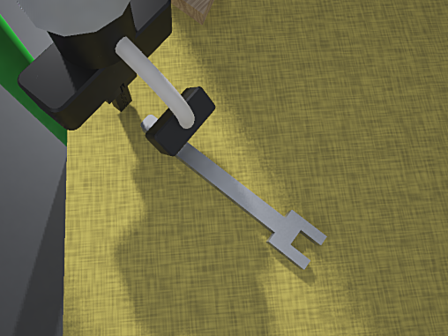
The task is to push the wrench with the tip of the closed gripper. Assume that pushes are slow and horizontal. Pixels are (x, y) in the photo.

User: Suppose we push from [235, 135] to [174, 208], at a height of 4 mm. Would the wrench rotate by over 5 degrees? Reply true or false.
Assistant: true
